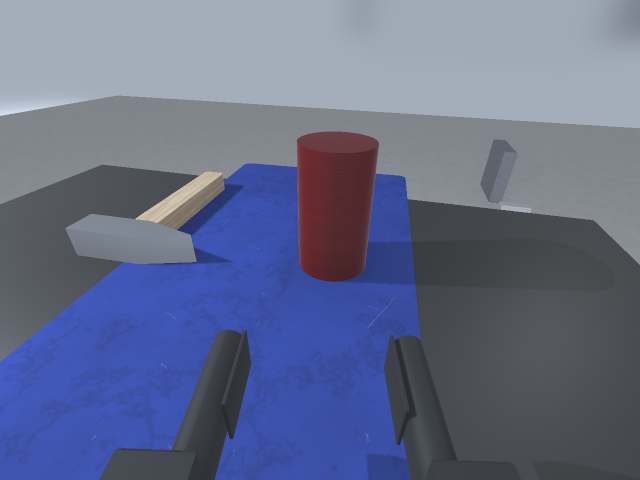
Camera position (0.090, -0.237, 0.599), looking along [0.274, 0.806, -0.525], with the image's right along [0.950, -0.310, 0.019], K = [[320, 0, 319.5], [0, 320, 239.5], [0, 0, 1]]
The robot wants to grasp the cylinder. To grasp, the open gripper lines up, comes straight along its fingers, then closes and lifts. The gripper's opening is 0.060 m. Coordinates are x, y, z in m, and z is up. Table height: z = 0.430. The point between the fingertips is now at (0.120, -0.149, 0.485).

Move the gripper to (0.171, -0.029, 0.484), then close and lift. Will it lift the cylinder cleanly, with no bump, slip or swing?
No.

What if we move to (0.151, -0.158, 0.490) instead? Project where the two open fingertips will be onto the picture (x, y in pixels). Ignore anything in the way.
(322, 341) and (461, 345)

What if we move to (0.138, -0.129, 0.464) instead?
(281, 338) and (393, 341)
